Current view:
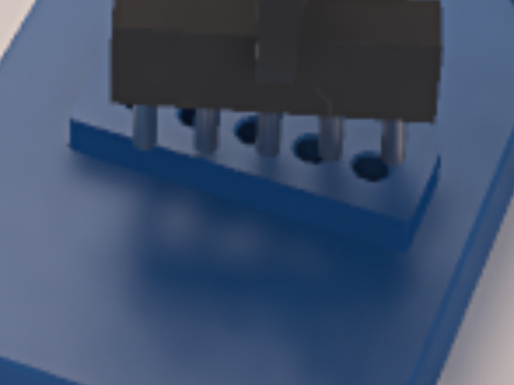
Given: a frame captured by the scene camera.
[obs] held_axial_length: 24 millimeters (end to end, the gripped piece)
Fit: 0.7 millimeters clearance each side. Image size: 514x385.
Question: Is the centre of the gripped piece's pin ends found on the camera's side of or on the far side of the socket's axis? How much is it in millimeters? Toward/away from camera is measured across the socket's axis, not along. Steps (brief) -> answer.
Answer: Bottom at x=267, y=149, socket at x=254, y=130
Gap along the axis ≈ 1.3 mm
Pushed straight in, it lands at x=267, y=156
Its miss has a component of 24.5 px towards the camera
Scale that way ≈ 5.52 px/mm
Offset = 24.5 / 5.52 = 4.4 mm
So: camera's side, 4.4 mm
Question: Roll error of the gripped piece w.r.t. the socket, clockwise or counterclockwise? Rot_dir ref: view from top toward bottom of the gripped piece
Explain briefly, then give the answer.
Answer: Across its bottom, its midline runs from x=132, y=140 to x=404, y=157
Matched to the socket, that would run from x=141, y=111 to x=398, y=188
So it's rolled about 18° counterclockwise
So: counterclockwise
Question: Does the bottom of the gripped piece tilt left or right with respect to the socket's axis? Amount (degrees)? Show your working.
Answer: Bottom at x=267, y=149
10 mm back along its center line: x=271, y=94
If it were straight, that would be at x=271, y=94
The difference has a component of 0.0 px right
At about 7.89 px/mm, that's 0.0 / 7.89 = 0.0 mm
Its top leans asin(0.0 / 10) = 0° that way
So: 0°
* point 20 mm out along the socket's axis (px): x=260, y=20
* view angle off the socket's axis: 45°
